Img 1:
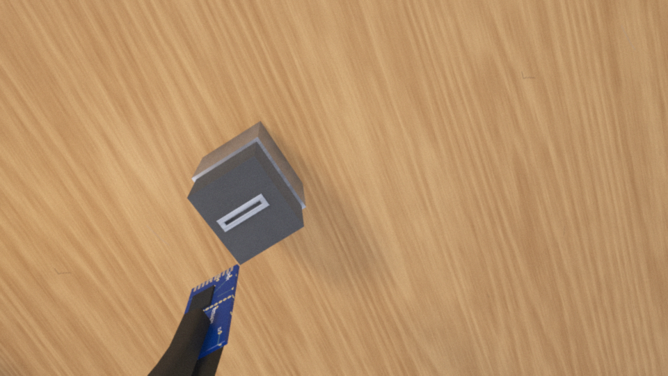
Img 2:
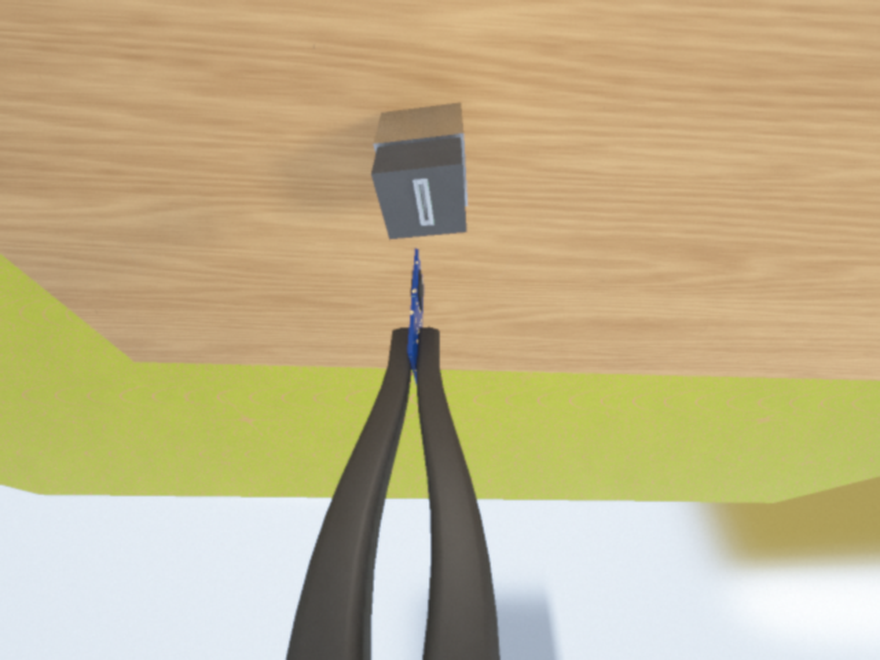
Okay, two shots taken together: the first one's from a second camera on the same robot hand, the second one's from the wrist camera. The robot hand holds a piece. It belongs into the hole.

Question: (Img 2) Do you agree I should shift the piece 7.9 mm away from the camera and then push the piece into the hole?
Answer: No. Twist the piece 3° counterclockwise, as seen from its rear end. Then make that move, and slide it straight in.
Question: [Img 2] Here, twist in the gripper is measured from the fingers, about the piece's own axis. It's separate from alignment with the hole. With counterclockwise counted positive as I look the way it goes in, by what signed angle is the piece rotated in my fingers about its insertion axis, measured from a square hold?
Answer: 3°
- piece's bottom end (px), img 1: (215, 277)
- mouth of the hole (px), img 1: (242, 213)
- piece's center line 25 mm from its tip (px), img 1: (207, 311)
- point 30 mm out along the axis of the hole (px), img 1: (238, 237)
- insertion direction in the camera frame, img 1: [-0.11, -0.33, 0.94]
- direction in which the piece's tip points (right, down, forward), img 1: [-0.11, -0.33, 0.94]
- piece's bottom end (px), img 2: (419, 268)
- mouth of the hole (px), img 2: (423, 203)
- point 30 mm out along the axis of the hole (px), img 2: (422, 237)
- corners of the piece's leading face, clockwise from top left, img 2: (414, 247), (418, 247), (424, 286), (420, 286)
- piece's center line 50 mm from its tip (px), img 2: (414, 365)
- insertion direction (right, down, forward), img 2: [0.00, -0.79, 0.61]
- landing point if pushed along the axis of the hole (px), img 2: (423, 191)
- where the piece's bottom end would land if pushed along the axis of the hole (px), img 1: (229, 219)
